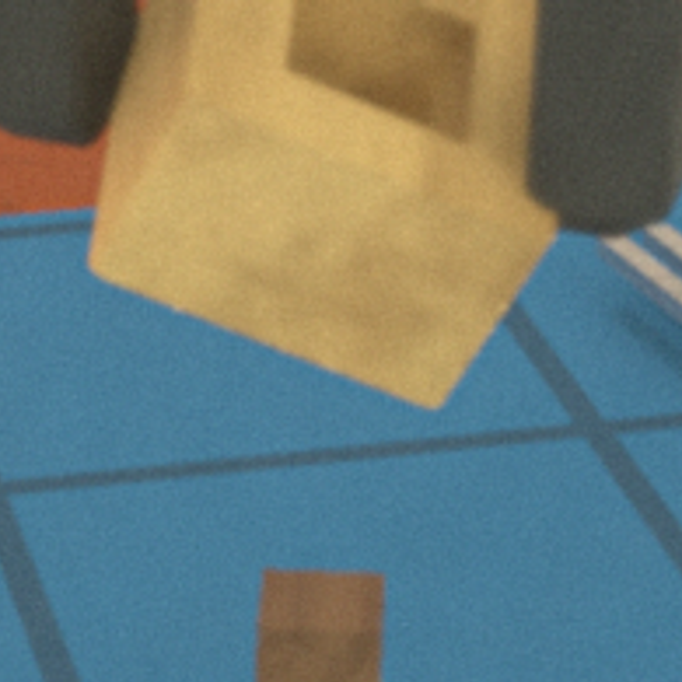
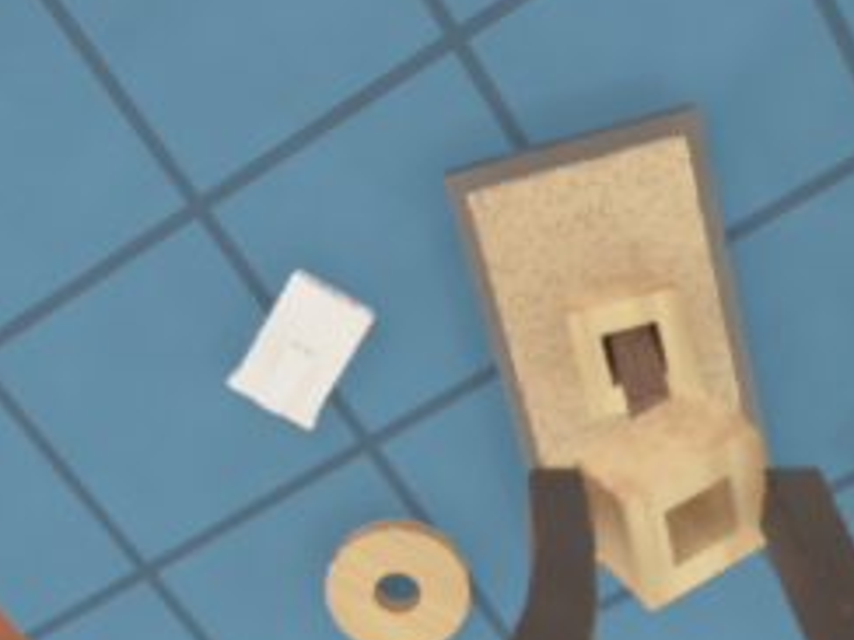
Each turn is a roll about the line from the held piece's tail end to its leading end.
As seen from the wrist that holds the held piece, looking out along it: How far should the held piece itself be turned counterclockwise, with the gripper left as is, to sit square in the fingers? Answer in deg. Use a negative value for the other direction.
-16
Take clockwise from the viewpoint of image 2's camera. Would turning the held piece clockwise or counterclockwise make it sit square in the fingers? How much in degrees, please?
16 degrees clockwise
